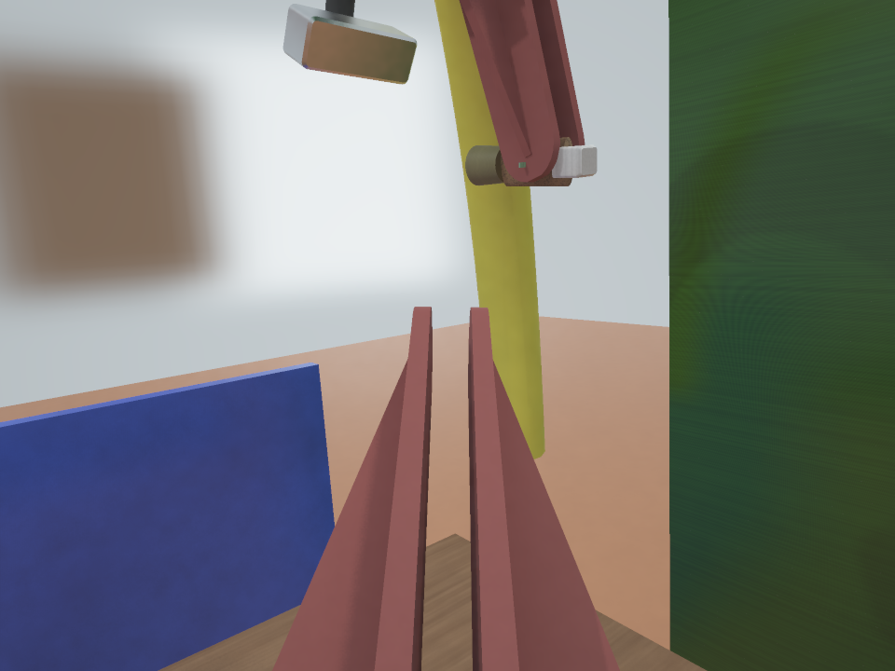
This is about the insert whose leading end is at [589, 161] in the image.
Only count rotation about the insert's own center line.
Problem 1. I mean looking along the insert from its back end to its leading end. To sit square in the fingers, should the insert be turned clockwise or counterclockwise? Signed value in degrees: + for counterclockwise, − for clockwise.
5

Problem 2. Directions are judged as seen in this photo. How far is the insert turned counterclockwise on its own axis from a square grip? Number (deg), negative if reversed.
5
